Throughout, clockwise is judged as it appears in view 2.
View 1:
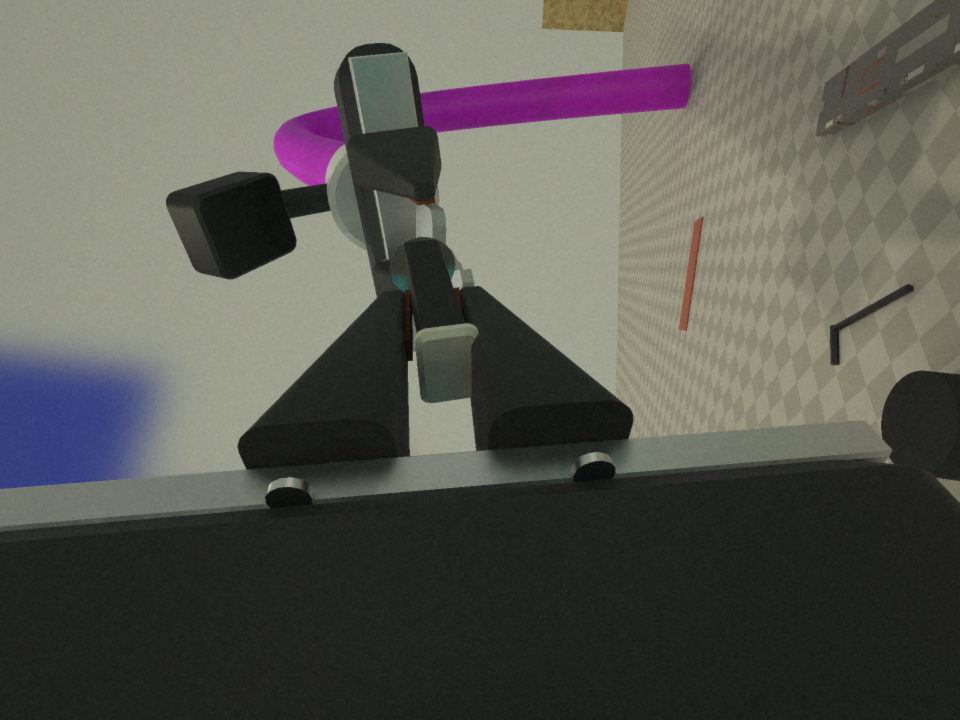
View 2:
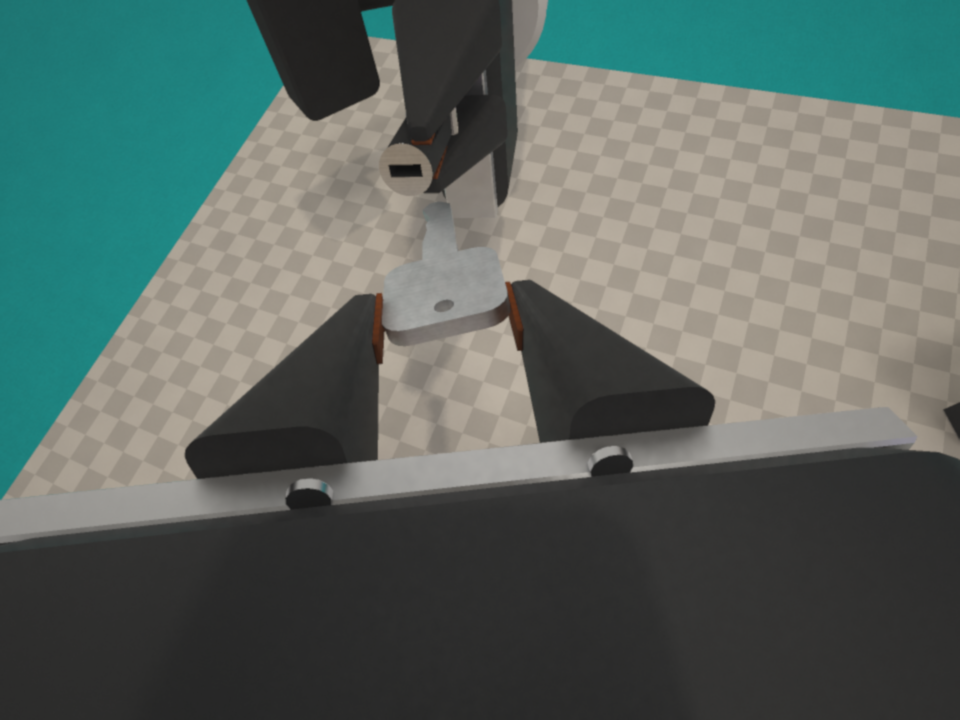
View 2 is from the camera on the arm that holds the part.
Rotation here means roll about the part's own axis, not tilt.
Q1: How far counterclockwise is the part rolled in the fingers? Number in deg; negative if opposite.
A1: 9.4
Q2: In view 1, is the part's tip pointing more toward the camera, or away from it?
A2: toward
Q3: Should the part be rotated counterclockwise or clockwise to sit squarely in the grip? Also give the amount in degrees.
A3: 9.4 deg clockwise
